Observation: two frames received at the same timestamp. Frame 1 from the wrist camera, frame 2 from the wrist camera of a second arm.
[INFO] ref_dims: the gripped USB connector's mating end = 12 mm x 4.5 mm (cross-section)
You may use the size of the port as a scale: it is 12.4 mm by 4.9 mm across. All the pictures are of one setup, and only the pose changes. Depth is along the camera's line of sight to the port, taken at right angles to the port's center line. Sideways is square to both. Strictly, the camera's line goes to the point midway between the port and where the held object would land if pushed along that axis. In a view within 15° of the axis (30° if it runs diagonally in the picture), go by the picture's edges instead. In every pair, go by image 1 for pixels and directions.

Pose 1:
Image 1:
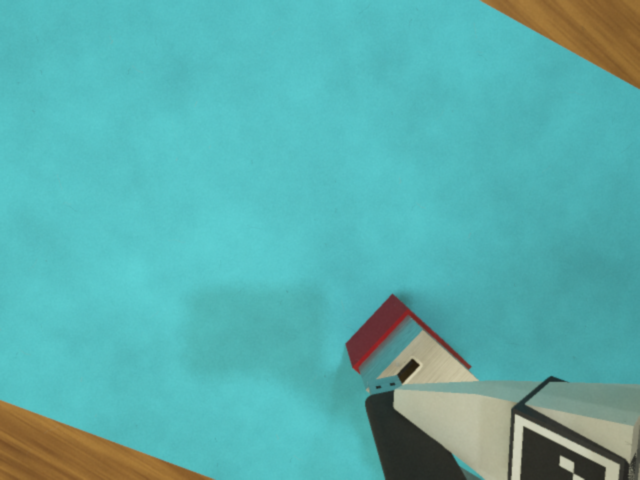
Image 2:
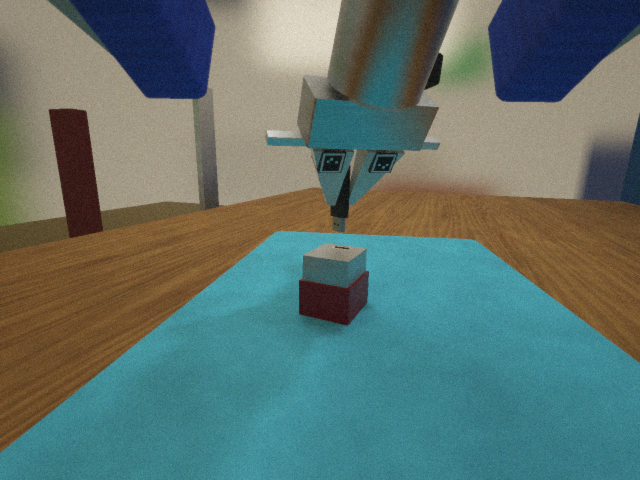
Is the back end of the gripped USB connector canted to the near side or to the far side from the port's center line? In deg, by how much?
Near side, 1°
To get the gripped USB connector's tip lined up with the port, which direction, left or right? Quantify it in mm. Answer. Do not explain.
Right, 10 mm
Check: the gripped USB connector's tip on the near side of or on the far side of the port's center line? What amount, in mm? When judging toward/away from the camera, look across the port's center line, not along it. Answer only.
Near side, 7 mm
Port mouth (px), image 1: (406, 372)

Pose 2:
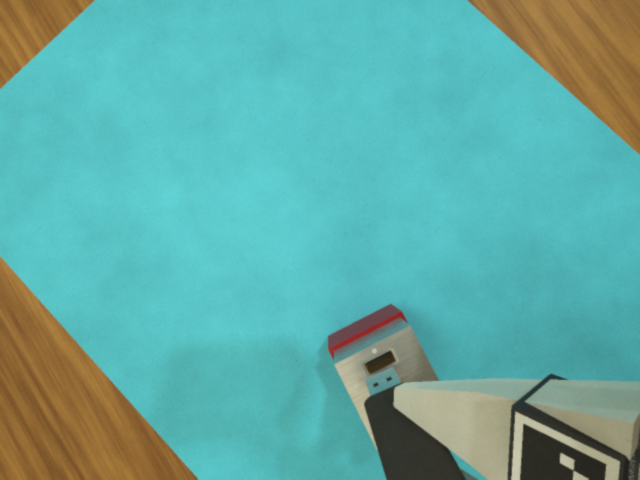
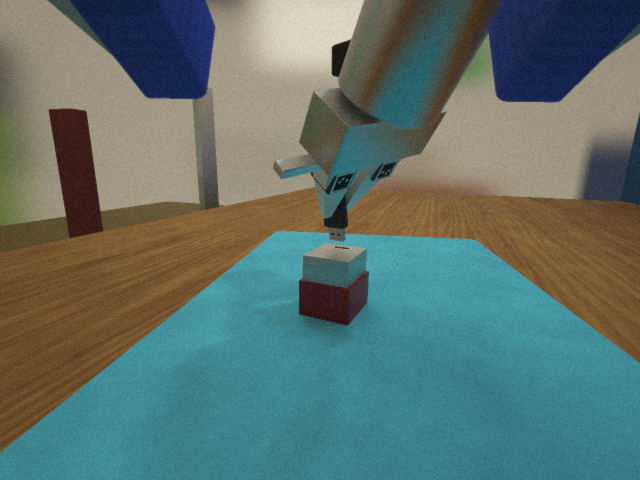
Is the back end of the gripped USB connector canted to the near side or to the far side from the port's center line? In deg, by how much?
Far side, 16°
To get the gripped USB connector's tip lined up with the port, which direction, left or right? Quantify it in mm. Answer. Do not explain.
Right, 2 mm
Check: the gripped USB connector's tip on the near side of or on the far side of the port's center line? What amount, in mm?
Far side, 3 mm
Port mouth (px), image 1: (380, 362)

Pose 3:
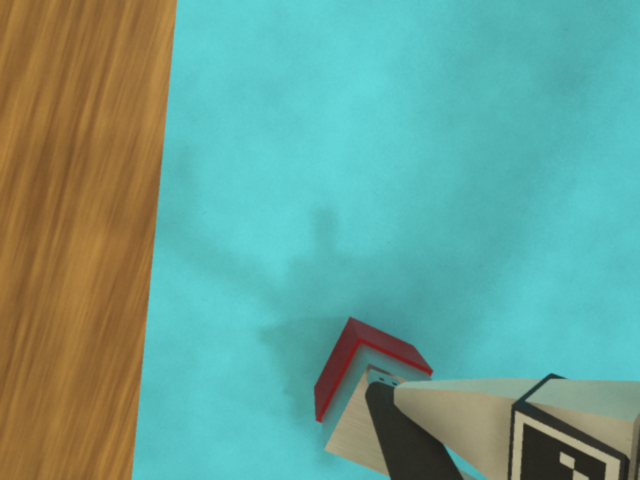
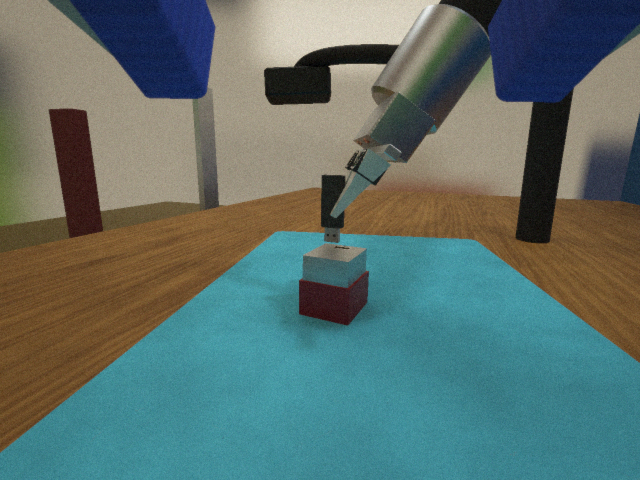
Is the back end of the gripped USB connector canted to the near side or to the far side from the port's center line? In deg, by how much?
0°
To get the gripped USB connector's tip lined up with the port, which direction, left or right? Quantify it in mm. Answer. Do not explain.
Right, 3 mm
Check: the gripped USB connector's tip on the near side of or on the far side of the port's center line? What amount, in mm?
Near side, 12 mm
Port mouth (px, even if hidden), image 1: (398, 396)

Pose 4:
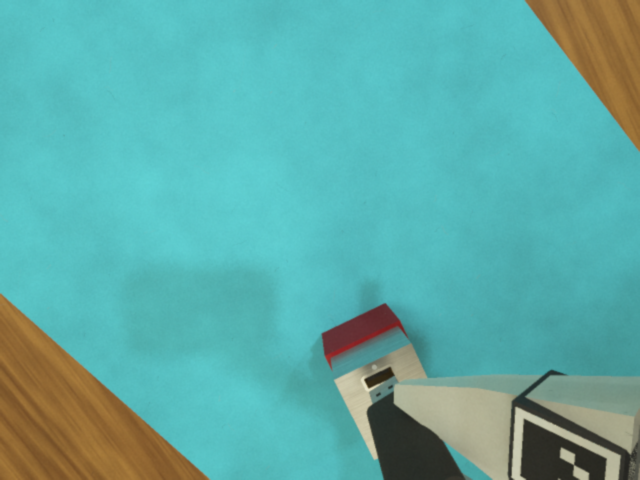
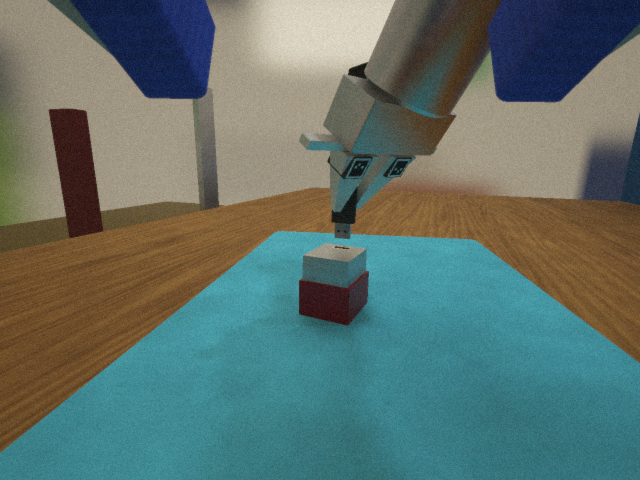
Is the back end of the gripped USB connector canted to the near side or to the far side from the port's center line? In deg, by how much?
Near side, 5°
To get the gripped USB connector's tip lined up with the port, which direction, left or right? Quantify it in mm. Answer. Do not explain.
0 mm
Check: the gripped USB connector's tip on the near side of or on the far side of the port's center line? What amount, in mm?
0 mm
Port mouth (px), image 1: (379, 377)

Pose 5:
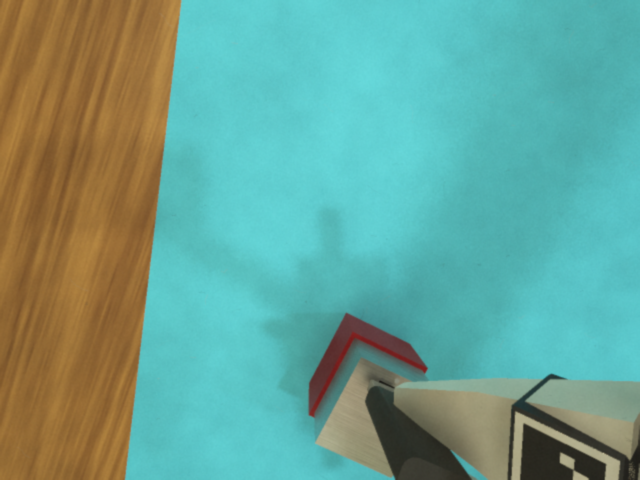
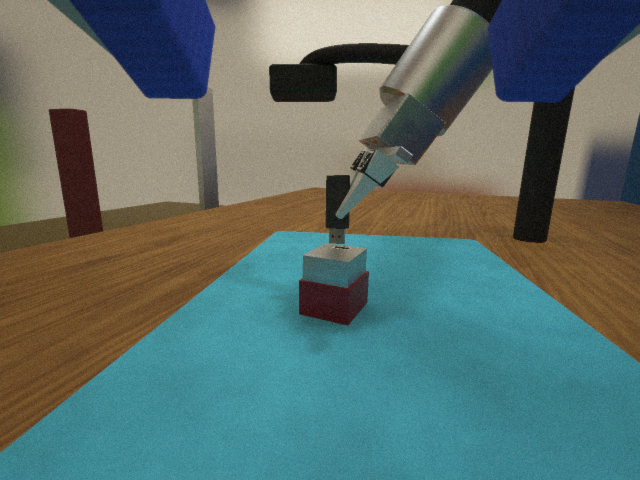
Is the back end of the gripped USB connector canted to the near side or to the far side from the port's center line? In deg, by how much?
Near side, 9°
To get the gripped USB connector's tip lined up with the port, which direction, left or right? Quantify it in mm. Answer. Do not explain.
Right, 2 mm
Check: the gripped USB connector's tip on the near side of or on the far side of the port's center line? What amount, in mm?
Near side, 4 mm
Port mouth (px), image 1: (390, 391)
